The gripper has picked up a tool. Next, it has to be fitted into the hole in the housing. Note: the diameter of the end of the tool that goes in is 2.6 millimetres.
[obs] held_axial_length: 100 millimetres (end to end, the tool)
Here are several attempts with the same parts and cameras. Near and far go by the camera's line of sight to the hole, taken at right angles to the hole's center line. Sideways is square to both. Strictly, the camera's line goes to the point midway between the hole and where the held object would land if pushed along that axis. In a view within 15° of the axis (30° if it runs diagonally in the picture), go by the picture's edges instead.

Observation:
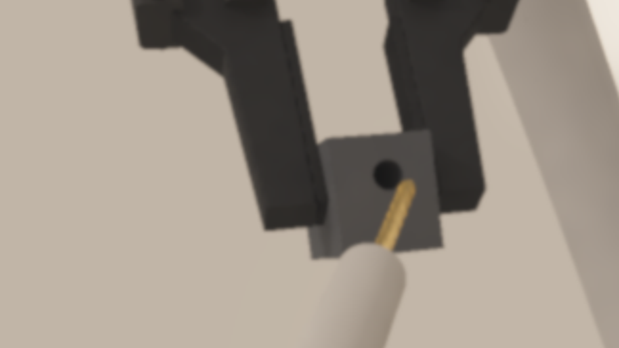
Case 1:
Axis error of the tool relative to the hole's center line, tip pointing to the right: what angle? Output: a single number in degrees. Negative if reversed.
+20
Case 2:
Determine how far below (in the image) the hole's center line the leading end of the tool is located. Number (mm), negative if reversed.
+0.9
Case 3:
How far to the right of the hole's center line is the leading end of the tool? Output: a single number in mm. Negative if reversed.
+3.4
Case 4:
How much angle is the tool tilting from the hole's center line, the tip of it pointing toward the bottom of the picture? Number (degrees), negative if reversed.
-23
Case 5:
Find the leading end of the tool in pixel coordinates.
(410,180)
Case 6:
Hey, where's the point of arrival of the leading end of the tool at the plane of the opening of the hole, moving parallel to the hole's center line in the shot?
(408,181)
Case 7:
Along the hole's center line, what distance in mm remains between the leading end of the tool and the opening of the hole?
Unclear when looking along the axis: probably 0 to 8 mm. A look from the side would settle it.

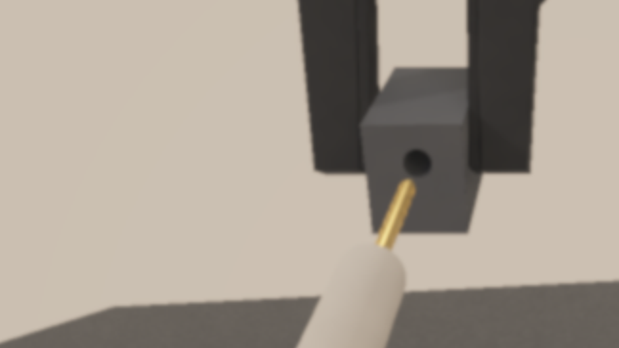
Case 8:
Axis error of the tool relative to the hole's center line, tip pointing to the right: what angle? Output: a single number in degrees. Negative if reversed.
0
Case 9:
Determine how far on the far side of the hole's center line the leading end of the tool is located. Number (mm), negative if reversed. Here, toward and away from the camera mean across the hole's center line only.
0.0
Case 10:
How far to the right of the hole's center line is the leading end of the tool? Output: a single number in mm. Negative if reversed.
0.0
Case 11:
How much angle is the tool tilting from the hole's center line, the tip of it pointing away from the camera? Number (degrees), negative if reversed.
0
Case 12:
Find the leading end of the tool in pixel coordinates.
(410,180)
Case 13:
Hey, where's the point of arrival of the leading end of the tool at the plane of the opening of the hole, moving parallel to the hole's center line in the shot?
(417,163)
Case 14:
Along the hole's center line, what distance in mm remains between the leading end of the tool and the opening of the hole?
8.8 mm

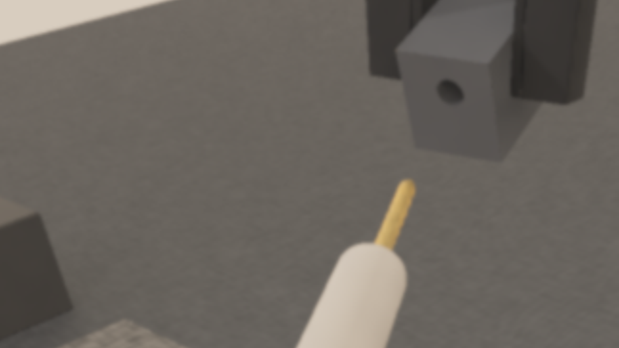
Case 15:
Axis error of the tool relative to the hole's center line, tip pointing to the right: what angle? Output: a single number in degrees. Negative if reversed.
-5
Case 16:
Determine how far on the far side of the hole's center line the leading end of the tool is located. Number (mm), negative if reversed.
+4.8
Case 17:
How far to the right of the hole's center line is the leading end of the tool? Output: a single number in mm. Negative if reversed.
+3.6
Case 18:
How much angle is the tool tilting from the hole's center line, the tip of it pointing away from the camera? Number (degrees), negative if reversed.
+26
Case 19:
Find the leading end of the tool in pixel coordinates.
(410,180)
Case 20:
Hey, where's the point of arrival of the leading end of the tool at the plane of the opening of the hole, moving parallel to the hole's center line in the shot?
(454,122)
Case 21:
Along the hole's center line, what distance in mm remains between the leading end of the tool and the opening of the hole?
17.7 mm

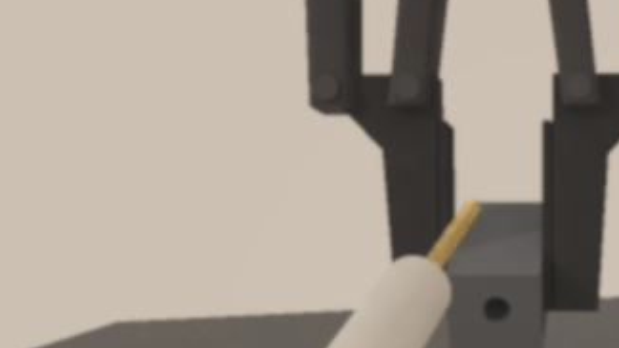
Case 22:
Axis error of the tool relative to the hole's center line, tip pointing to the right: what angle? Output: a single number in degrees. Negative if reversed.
+7
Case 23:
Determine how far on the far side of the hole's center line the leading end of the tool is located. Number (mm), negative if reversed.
-22.8
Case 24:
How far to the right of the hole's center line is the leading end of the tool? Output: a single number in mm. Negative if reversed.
-7.4
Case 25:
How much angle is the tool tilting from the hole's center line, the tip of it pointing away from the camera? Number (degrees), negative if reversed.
0
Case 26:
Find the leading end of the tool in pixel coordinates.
(476,200)
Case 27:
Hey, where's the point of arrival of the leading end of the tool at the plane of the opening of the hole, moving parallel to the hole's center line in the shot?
(480,185)
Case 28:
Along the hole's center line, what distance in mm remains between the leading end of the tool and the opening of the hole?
7.8 mm

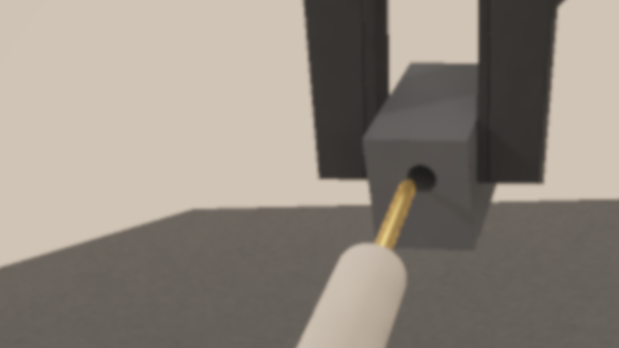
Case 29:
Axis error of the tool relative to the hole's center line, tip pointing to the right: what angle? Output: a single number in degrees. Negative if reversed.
-2
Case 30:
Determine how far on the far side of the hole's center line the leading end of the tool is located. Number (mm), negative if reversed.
+1.1
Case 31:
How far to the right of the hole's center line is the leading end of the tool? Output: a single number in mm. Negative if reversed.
-1.5
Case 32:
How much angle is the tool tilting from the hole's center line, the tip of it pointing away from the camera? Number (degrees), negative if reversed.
+6
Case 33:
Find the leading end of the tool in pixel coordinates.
(410,180)
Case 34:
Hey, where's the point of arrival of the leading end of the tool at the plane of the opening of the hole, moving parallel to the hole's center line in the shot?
(410,180)
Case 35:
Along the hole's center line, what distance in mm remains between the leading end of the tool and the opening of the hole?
0.2 mm

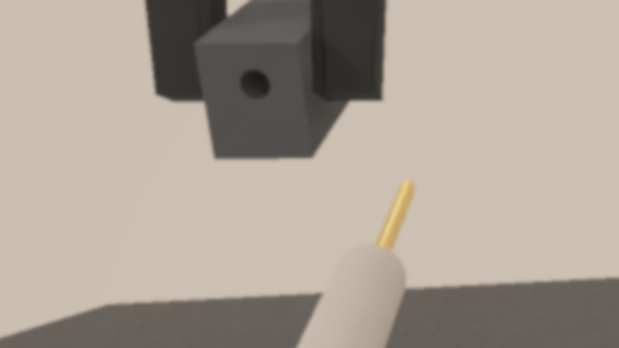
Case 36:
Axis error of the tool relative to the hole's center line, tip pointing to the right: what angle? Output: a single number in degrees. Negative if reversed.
0
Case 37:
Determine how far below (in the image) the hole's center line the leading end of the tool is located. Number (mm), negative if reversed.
+13.0
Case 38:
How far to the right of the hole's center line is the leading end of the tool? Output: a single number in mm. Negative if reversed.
+27.1
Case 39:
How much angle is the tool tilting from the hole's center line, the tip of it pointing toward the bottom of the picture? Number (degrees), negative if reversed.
0
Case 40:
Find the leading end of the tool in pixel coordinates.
(410,180)
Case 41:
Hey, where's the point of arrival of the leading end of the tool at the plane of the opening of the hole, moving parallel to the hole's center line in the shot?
(419,159)
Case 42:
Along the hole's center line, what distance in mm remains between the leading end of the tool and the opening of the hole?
11.1 mm

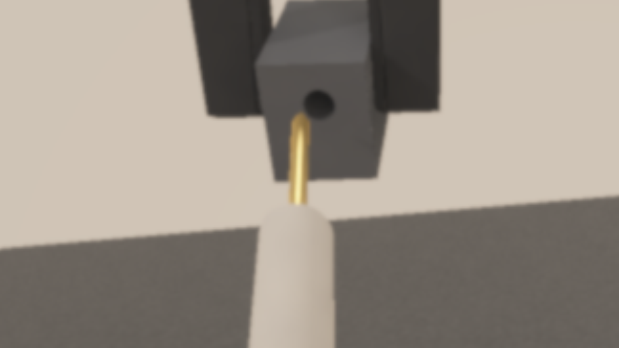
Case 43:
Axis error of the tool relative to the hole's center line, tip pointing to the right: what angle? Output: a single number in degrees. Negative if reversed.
-7
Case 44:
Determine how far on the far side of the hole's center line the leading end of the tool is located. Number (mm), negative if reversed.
+1.1
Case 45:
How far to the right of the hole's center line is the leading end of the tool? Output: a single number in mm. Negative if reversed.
-2.2
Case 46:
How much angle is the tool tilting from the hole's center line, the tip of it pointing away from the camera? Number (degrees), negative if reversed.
-2
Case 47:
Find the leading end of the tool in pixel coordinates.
(301,113)
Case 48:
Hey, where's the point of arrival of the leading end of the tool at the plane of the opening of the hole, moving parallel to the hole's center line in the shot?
(303,106)
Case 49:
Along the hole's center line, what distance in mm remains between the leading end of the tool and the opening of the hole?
3.3 mm

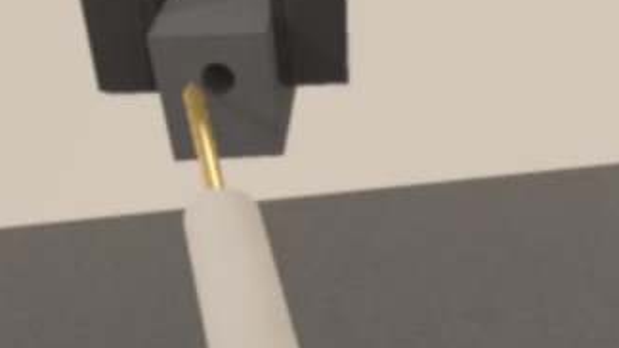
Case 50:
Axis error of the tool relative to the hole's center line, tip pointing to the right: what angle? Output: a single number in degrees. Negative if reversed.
-14
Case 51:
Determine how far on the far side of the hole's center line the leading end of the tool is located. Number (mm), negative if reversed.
+2.3
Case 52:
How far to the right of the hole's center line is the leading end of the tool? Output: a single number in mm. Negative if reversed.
-3.6
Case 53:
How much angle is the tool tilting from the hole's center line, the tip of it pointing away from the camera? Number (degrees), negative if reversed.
-1
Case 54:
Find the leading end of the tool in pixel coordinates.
(190,82)
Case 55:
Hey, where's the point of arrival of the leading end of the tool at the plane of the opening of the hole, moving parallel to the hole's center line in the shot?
(190,82)
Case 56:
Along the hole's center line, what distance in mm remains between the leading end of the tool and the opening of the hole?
0.2 mm
